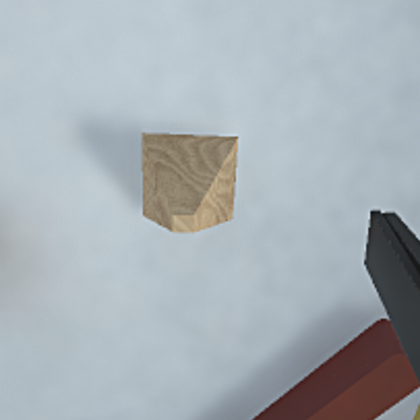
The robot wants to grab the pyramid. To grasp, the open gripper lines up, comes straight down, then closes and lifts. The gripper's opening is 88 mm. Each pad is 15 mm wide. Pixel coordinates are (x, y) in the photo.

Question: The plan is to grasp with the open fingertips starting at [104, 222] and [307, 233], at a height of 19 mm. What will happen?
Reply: It's held firmly, and lifts cleanly.
